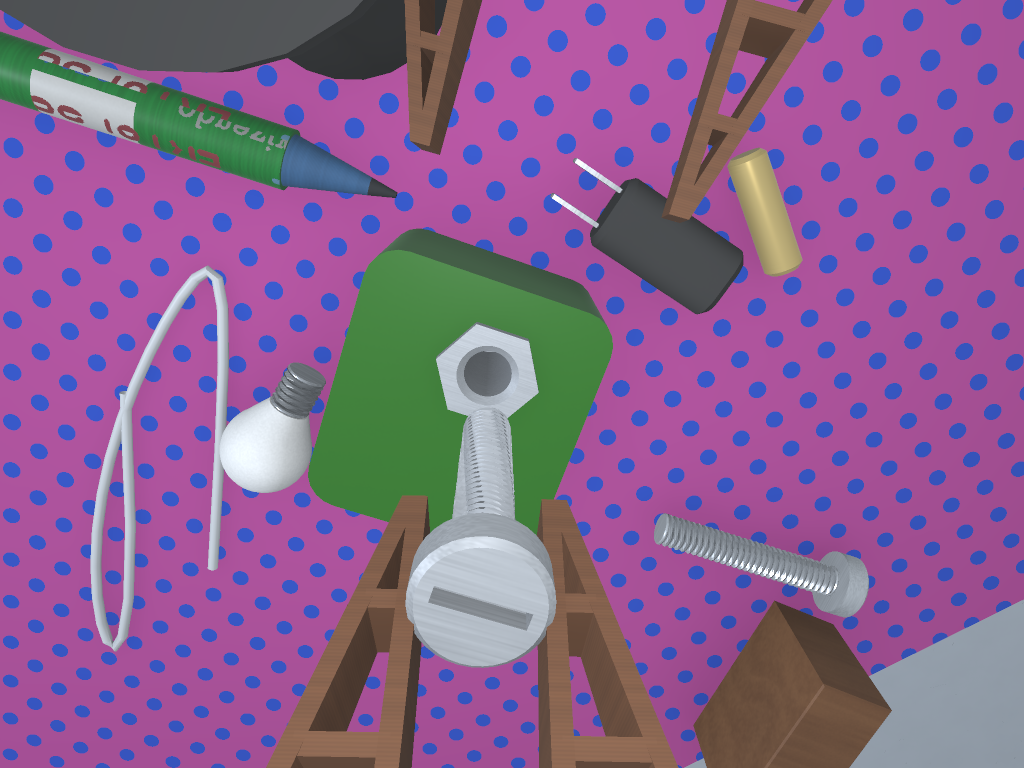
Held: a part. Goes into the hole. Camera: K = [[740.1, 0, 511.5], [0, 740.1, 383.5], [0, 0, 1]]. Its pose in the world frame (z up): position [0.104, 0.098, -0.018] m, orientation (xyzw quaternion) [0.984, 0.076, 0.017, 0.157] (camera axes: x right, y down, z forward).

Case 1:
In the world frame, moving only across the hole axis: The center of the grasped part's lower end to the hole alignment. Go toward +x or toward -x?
-x
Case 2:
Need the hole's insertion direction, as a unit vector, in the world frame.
[0.00, 0.00, -1.00]
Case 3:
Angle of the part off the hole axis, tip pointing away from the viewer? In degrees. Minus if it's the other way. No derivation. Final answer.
+1
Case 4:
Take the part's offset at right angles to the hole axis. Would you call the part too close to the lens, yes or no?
No
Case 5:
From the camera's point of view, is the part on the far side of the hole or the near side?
The far side
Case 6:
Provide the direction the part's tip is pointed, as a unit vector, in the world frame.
[-0.01, -0.03, -1.00]
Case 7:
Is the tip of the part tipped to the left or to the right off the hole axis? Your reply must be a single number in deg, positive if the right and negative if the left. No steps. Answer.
0
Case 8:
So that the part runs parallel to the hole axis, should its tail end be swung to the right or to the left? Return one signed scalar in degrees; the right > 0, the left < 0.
0
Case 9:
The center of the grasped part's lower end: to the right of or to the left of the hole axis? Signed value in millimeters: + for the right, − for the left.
+0.7
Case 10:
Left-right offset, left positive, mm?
-0.7 mm
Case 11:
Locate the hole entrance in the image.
(487, 376)
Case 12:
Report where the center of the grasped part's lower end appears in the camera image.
(487, 428)
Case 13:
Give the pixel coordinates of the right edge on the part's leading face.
(509, 429)
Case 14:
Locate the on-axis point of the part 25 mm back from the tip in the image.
(485, 467)
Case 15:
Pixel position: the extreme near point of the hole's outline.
(489, 352)
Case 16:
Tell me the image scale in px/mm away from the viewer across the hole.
3.4
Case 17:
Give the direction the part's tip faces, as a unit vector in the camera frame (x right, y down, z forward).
[-0.02, -0.29, 0.96]
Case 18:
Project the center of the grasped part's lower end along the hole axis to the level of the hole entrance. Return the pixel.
(489, 396)
